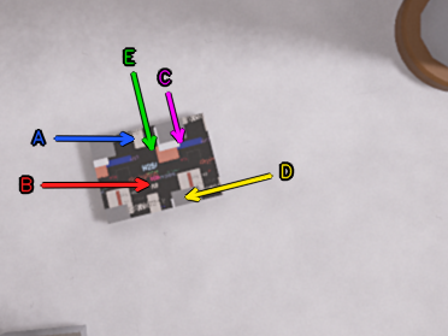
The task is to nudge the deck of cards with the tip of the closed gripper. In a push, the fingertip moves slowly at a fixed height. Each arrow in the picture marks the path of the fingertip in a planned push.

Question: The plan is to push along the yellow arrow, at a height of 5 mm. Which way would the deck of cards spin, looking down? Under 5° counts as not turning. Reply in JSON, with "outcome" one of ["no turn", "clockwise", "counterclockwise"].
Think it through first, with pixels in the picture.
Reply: The push goes from [270, 175] to [187, 197].
In the picture, it goes mostly left.
The center of mass is at [156, 168].
The push's line passes below the center of mass.
Pushing left, below the center of mass, turns it clockwise.
Answer: {"outcome": "clockwise"}
